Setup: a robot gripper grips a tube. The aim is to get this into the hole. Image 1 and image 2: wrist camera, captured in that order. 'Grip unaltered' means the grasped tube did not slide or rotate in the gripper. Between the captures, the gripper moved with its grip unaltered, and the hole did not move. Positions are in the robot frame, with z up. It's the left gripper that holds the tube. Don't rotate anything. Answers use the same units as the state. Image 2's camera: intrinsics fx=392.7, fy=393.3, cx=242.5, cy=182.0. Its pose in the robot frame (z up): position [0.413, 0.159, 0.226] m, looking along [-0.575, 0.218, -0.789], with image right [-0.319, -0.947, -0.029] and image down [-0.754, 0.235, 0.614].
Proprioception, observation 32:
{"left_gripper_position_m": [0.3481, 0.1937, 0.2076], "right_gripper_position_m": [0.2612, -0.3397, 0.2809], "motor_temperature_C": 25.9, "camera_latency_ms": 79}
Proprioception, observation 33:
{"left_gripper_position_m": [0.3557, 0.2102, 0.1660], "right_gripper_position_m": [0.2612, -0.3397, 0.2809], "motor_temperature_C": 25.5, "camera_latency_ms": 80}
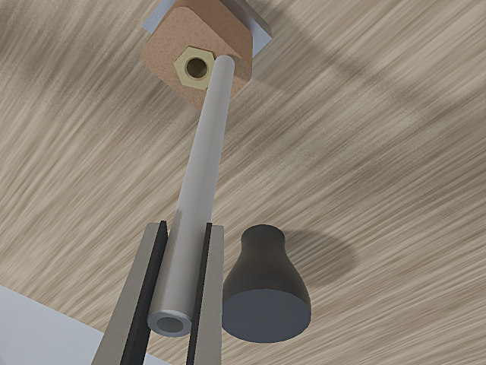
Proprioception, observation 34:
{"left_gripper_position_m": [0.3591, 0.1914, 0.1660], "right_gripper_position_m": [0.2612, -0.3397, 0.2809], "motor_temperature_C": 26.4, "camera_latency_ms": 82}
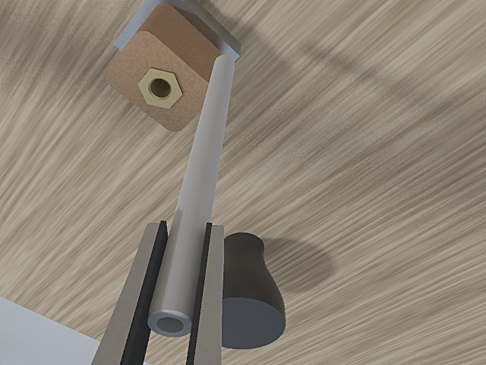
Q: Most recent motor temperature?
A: 26.4 C
